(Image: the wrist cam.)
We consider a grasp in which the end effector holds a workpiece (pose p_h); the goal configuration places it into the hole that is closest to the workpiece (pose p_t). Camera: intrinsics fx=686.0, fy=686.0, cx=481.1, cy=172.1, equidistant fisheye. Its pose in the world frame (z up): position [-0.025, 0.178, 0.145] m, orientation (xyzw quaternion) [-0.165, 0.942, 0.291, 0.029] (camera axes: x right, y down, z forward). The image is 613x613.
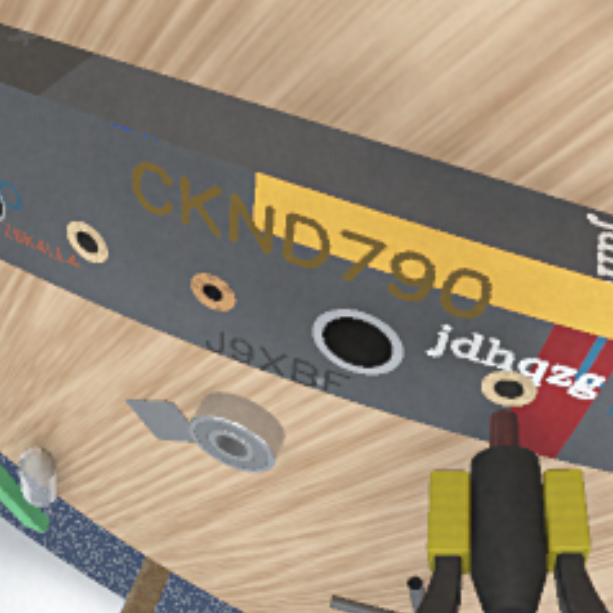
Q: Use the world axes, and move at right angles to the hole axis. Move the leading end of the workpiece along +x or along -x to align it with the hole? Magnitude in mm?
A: 0.9 mm -x

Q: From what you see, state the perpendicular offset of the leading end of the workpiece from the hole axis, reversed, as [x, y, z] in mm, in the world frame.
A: [-0.9, 2.6, 0.0]

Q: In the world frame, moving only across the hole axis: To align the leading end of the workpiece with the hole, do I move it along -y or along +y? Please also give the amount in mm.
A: 2.6 mm +y

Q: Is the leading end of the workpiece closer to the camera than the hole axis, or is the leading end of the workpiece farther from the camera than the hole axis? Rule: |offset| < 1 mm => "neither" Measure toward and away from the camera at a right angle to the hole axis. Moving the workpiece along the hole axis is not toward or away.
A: closer

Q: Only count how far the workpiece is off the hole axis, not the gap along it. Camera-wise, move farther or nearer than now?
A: Farther

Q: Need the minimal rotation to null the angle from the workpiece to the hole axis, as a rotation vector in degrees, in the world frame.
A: [-2, 9, 0]

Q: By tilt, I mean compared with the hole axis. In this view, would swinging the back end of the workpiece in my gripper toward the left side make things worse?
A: No

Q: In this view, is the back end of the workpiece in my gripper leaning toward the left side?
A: No

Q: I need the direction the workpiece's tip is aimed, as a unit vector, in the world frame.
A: [0.16, 0.03, -0.99]
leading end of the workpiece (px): (503, 415)
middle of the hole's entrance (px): (508, 389)
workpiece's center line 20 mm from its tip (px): (506, 507)
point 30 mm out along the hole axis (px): (487, 519)
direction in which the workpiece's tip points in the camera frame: [-0.01, -0.56, 0.83]
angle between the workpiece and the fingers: 0°

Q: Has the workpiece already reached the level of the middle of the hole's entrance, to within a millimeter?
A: no
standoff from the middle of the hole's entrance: 8.7 mm
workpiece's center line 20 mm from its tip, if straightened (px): (488, 505)
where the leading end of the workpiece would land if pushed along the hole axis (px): (509, 380)
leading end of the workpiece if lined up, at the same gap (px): (503, 423)
